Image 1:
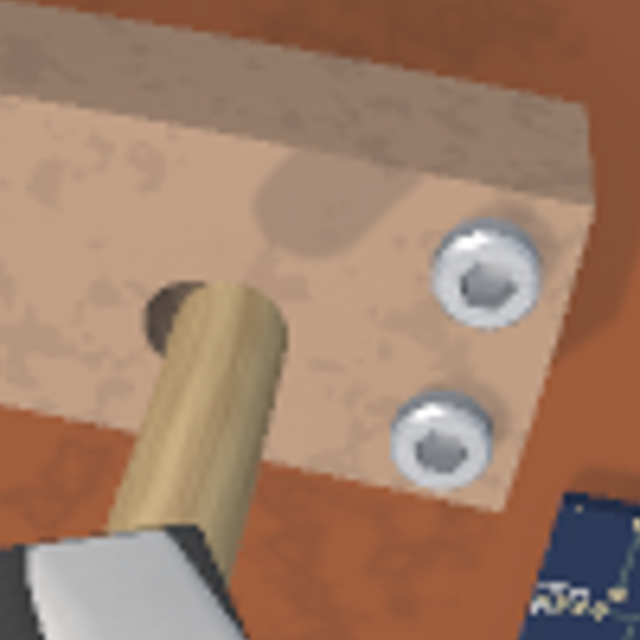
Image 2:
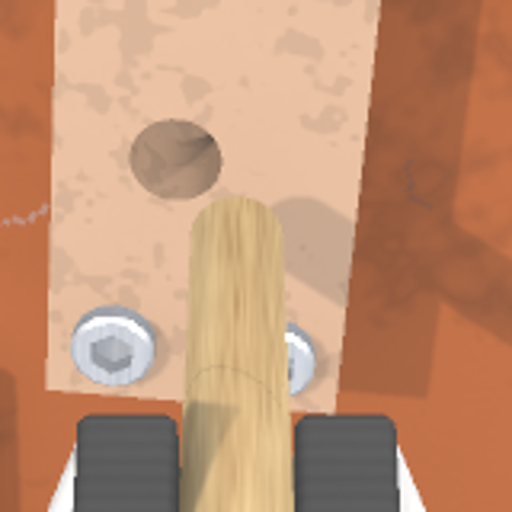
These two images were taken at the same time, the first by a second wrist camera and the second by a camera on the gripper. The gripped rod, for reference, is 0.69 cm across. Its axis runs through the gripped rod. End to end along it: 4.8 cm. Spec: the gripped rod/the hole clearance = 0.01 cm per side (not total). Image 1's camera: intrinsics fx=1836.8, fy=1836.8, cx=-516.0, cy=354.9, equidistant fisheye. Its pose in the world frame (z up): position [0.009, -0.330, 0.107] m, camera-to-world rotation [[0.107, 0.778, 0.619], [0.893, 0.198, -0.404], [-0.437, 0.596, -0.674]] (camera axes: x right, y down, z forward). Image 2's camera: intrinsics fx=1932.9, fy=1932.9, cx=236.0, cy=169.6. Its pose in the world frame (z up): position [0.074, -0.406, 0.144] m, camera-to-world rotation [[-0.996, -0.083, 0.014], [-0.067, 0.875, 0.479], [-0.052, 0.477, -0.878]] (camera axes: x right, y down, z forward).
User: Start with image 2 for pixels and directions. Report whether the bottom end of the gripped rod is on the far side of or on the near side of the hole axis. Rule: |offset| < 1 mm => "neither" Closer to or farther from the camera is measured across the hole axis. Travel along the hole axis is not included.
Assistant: far side

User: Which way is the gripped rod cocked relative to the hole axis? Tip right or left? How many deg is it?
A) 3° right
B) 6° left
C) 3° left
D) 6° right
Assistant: C

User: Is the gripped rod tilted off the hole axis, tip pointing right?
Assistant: no

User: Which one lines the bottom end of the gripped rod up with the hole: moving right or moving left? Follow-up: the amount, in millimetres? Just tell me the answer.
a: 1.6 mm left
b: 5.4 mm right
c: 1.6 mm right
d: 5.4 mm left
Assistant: d

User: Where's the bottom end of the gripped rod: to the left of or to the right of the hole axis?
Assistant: right

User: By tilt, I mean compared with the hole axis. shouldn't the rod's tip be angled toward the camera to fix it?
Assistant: yes
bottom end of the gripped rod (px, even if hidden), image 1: [233, 328]
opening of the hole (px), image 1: [197, 327]
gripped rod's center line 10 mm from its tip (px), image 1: [205, 427]
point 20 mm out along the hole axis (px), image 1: [142, 539]
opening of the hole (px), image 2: [175, 160]
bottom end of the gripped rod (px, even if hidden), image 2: [236, 233]
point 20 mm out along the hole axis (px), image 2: [152, 298]
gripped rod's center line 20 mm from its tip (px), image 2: [236, 380]
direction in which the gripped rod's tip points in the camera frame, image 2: [0.00, -0.46, 0.89]
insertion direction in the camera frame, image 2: [0.05, -0.48, 0.88]
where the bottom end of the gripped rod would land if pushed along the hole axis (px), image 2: [240, 193]
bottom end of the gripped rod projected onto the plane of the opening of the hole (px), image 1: [246, 268]

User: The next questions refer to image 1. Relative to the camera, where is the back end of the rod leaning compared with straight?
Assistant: Toward the camera

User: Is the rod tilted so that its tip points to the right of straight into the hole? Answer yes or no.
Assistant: yes

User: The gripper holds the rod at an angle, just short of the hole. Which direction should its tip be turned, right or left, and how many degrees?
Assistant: Left, 2 degrees
